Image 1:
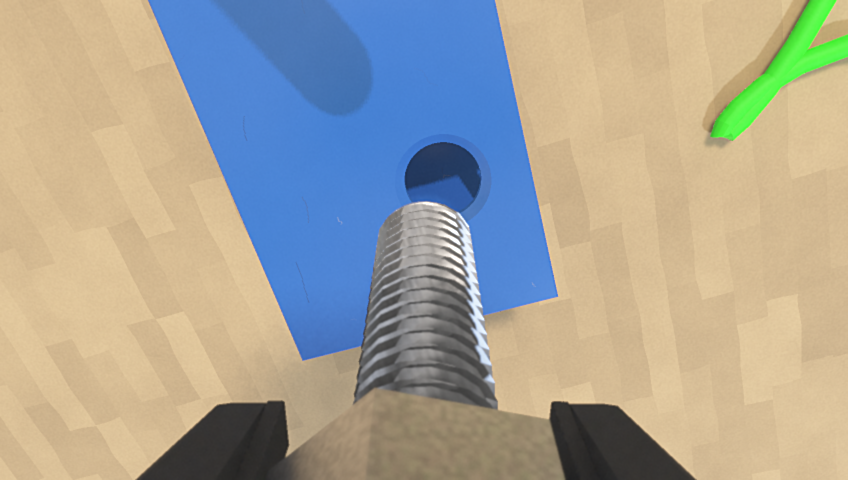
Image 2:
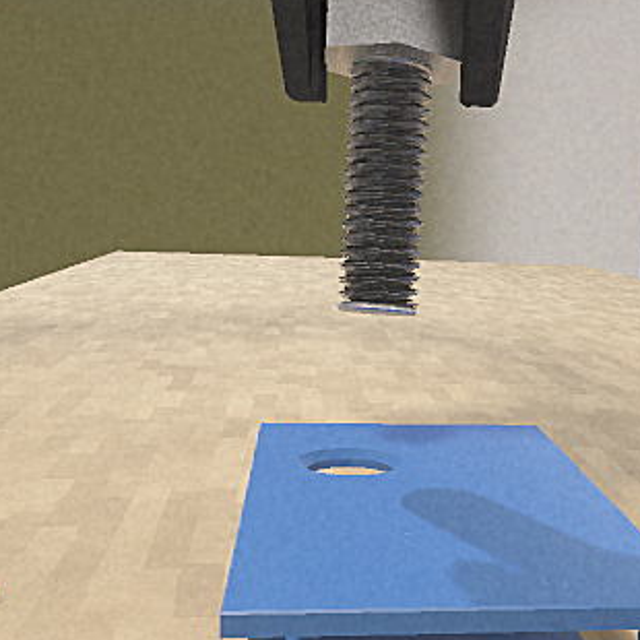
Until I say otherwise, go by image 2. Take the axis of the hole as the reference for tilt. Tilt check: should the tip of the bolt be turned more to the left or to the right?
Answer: right
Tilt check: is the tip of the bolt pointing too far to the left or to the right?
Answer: left
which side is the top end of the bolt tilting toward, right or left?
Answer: right
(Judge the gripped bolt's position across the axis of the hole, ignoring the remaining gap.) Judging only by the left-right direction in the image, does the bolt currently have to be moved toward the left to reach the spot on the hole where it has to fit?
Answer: Yes
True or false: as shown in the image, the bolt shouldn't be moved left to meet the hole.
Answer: False
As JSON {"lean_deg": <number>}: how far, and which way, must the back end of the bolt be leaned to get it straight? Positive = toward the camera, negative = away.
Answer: {"lean_deg": 9}
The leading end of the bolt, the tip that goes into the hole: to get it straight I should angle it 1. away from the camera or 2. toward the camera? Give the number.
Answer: 1
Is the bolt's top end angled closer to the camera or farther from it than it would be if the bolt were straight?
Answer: It's angled farther from the camera.
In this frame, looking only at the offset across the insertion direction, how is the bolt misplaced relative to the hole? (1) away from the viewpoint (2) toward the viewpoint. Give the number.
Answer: 1
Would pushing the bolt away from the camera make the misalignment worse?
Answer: Yes
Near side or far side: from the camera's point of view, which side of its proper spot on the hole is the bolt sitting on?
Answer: Far side
